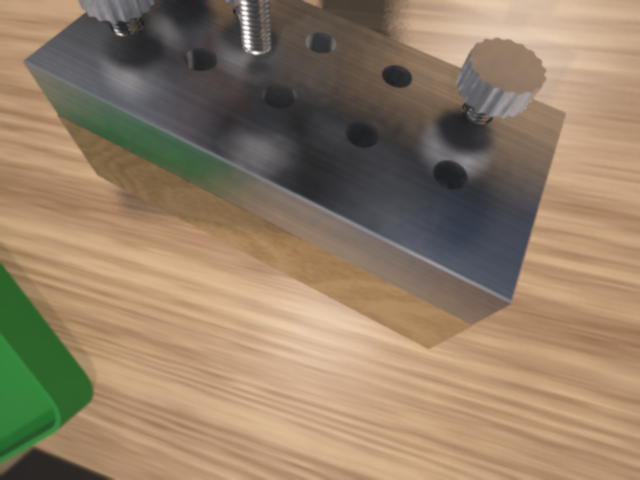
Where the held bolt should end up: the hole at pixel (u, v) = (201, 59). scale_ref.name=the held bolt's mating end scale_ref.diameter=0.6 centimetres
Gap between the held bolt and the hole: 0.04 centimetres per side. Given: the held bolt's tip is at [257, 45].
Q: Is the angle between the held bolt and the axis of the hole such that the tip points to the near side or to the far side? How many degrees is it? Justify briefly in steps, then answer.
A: If it were straight, the held bolt would be seen about 51° from end-on
It's seen about 54° from end-on
Its rear end leans 54 - 51 = 3° to the far side, so its tip points to the near side
So: near side, 3 degrees

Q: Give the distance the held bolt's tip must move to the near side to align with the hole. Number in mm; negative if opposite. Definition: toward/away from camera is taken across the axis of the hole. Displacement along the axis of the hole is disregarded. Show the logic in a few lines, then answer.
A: Tip at [257, 45], hole at [201, 59]
Gap along the axis ≈ 2.8 mm
Pushed straight in, it lands at [257, 56]
Its miss has a component of 0.4 px to the far side
Scale that way ≈ 3.43 px/mm
Offset = 0.4 / 3.43 = 0.1 mm
So: 0.1
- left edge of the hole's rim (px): [184, 59]
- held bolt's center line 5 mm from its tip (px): [255, 22]
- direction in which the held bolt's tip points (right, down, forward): [-0.07, 0.48, 0.87]
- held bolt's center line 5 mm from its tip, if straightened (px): [256, 23]
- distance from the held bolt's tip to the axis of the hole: 11.5 mm
